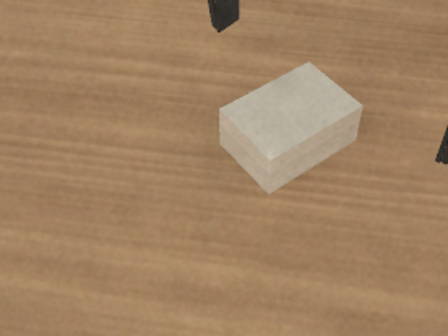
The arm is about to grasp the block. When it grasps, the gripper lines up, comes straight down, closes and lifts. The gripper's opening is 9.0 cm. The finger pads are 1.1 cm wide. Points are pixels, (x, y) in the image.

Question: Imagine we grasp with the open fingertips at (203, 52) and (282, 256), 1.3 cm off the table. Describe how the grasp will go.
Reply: It slips out as the fingers close.
